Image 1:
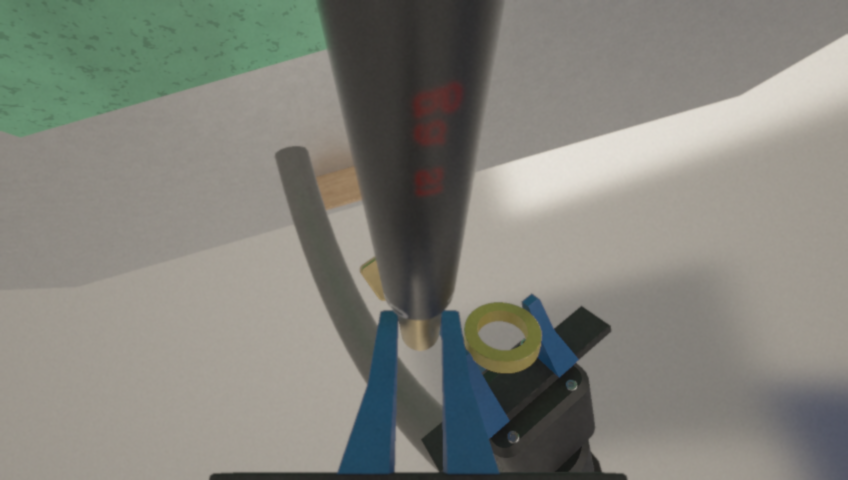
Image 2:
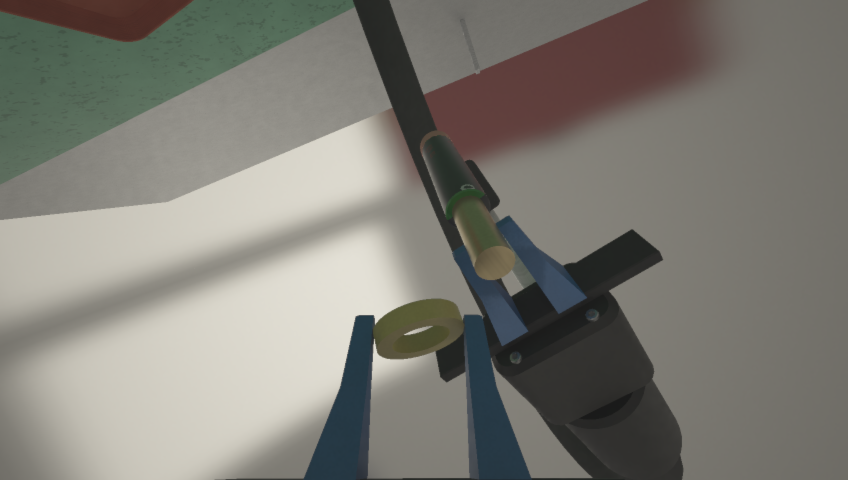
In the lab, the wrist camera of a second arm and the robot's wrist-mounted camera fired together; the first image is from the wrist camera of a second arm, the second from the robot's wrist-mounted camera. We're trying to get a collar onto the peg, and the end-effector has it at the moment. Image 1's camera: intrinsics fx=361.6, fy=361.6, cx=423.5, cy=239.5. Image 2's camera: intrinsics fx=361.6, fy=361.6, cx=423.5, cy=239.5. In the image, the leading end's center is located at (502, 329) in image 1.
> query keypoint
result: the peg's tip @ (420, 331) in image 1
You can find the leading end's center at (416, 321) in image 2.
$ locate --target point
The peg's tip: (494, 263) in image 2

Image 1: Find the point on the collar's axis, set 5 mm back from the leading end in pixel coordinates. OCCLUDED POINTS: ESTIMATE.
(501, 337)

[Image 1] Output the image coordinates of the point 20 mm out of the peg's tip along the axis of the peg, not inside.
(420, 347)

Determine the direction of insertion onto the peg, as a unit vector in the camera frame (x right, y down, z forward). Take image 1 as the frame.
[0.00, -0.53, -0.85]

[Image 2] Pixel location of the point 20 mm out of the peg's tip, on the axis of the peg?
(515, 305)

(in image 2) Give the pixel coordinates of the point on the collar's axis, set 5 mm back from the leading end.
(420, 335)

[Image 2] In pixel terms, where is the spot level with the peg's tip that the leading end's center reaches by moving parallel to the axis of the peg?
(413, 306)

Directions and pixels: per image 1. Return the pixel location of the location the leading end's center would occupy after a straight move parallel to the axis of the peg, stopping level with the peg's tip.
(505, 322)

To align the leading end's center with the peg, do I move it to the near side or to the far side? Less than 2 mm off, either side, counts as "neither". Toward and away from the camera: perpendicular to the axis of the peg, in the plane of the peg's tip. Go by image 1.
near side

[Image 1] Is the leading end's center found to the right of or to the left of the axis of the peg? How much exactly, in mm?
28.4 mm right

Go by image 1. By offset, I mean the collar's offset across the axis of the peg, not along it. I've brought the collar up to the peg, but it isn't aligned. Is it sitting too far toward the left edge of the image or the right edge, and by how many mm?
The right edge, 28.4 mm

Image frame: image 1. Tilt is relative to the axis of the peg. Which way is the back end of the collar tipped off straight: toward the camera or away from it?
The back end is tipped toward the camera.

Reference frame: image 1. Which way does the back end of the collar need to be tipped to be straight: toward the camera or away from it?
The back end needs to be tipped away from the camera.

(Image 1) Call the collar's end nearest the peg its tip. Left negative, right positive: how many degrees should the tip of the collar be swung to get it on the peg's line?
11°

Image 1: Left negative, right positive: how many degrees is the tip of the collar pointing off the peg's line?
-11°

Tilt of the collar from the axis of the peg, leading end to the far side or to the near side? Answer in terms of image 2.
near side

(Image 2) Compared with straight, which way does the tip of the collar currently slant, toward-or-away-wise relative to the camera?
Toward the camera
